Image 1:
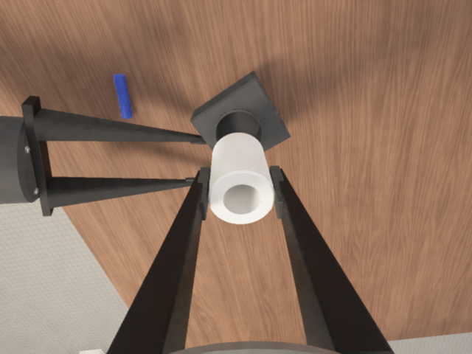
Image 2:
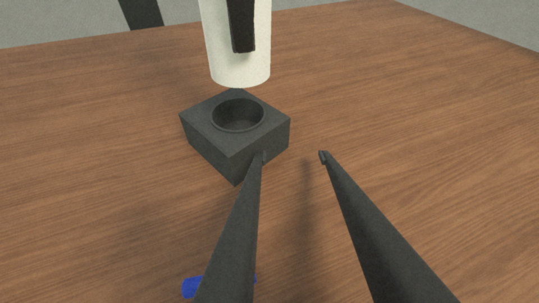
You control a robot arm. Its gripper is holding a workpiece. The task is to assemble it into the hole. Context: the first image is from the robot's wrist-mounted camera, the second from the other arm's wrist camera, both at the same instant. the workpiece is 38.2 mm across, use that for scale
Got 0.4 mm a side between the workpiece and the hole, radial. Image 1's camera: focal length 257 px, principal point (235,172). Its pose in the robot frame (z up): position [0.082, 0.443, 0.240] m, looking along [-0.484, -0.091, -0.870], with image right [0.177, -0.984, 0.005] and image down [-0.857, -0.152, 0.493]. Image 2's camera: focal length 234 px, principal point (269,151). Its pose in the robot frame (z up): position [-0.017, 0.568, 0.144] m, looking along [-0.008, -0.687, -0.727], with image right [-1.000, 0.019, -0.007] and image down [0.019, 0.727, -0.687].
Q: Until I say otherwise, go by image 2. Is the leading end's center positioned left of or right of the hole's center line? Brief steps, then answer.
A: Leading end at (240,73), hole at (238,112)
Gap along the axis ≈ 32.1 mm
Pushed straight in, it lands at (244,112)
Its miss has a component of 6.9 px right
Scale that way ≈ 1.34 px/mm
Offset = 6.9 / 1.34 = 5.1 mm
So: right
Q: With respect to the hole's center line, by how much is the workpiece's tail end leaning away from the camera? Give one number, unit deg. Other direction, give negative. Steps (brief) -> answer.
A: If it were straight, the workpiece would be seen about 62° from end-on
It's seen about 64° from end-on
Its tail end leans 64 - 62 = 2° farther from the camera, so its leading end points closer to the camera
So: 2
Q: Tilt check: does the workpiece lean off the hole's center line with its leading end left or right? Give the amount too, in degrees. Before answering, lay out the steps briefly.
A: Leading end at (240,73)
10 mm back along its center line: (239,57)
If it were straight, that would be at (239,58)
The difference has a component of 0.5 px right
At about 1.62 px/mm, that's 0.5 / 1.62 = 0.3 mm
Its tail end leans asin(0.3 / 10) = 2° that way, so its leading end points left
So: left, 2°
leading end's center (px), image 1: (238,156)
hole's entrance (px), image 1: (238,134)
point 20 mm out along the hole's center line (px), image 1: (239,143)
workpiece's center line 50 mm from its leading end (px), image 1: (241,197)
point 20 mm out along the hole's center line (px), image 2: (234,89)
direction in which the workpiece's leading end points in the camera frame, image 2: [-0.02, 0.71, 0.70]
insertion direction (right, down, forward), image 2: [0.01, 0.69, 0.73]
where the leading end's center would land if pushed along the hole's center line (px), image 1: (237,140)
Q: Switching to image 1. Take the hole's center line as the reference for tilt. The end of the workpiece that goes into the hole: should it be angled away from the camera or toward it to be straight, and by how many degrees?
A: Away from the camera, 2°
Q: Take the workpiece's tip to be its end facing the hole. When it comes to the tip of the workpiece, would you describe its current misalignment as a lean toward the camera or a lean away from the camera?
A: Toward
